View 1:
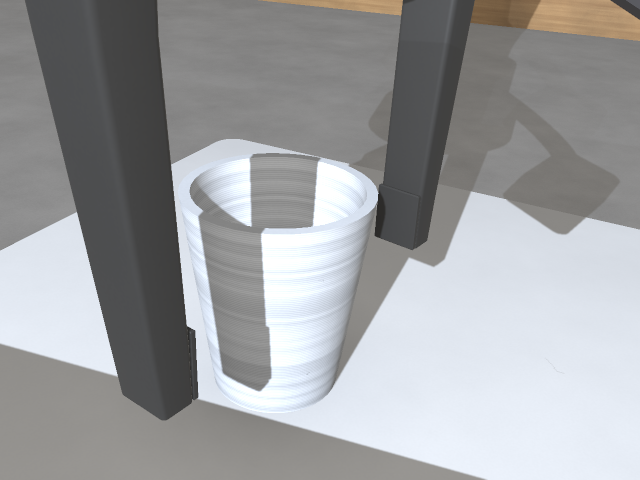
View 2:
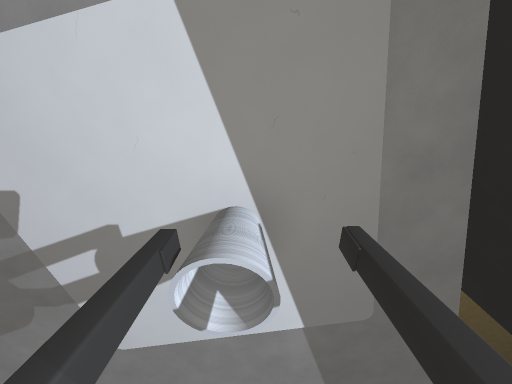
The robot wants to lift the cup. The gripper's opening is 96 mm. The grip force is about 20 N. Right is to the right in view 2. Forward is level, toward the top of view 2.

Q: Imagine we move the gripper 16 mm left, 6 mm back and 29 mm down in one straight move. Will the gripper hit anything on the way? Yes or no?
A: No
